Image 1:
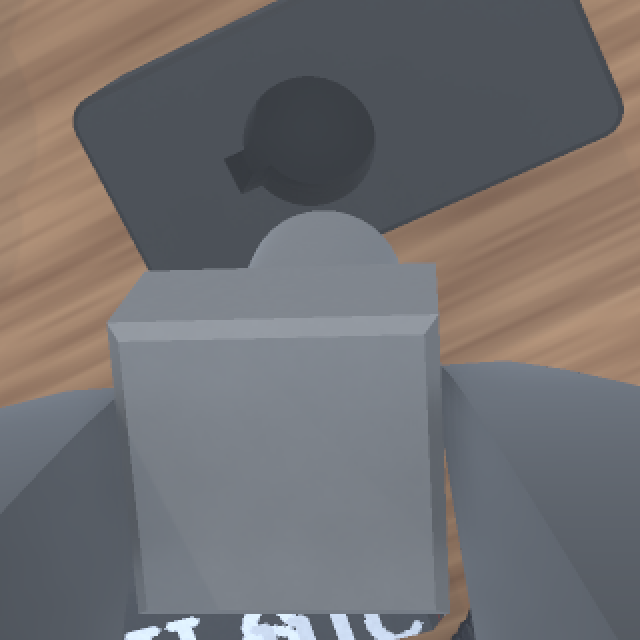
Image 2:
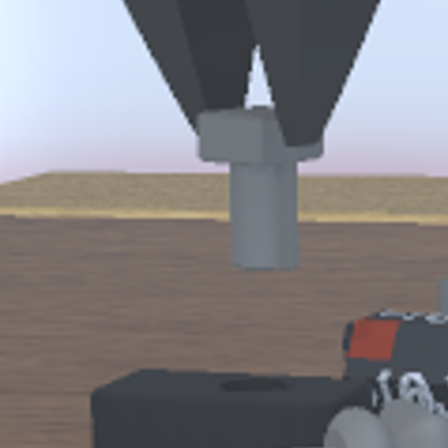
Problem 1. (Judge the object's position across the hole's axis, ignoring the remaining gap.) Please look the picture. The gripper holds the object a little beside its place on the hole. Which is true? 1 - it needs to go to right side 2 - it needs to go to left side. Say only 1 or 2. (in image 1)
2

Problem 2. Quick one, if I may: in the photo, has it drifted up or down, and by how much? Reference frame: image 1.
Down, 8.5 mm

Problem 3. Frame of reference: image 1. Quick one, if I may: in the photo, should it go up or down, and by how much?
Up, 8.5 mm

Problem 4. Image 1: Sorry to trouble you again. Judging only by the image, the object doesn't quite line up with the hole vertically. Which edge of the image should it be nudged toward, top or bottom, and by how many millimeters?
Top, 8.5 mm

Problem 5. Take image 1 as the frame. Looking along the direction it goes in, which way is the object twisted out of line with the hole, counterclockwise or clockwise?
It's twisted 22° clockwise out of line.
